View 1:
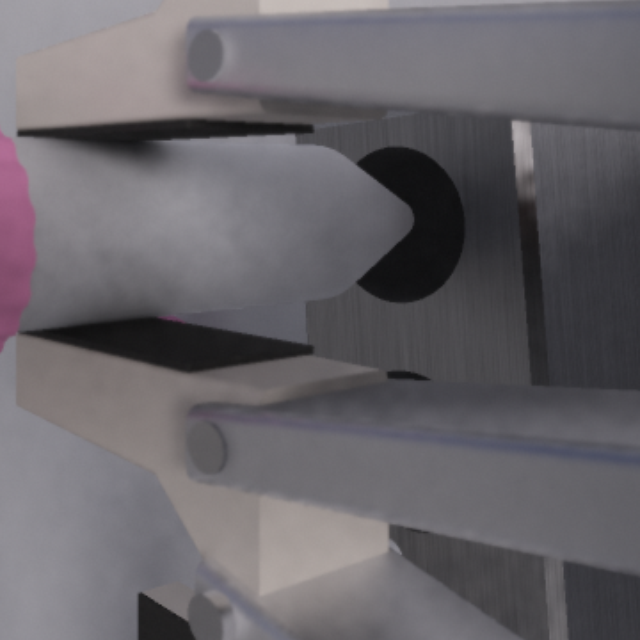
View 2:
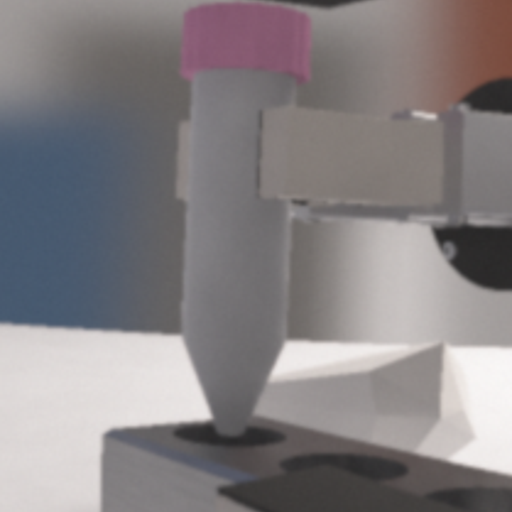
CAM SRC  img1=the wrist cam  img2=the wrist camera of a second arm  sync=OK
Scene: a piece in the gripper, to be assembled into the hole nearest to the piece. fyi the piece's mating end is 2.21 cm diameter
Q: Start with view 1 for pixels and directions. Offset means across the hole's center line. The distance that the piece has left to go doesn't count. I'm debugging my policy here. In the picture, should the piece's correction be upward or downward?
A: Downward

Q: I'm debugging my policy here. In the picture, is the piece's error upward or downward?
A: Upward

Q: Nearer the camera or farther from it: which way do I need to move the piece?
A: Farther from it.

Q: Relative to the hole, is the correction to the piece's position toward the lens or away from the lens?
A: Away from the lens
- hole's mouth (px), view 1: (394, 224)
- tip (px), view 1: (398, 218)
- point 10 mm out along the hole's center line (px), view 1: (352, 226)
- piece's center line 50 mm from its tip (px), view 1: (150, 228)
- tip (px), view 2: (230, 433)
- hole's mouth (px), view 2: (229, 434)
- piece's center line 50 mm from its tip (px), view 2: (239, 199)
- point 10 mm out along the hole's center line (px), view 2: (231, 388)
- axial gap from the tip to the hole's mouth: 0 mm
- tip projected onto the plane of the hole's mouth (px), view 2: (230, 433)
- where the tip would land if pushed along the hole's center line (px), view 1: (399, 218)
